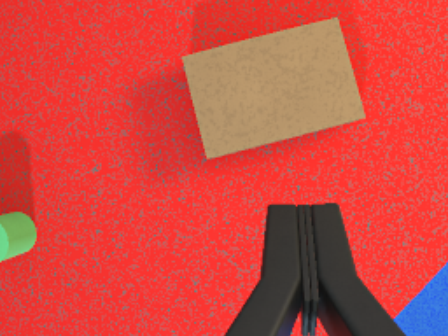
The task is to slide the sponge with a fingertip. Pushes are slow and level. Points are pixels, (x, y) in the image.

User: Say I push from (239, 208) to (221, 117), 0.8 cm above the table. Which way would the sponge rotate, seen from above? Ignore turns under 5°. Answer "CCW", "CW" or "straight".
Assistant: CW
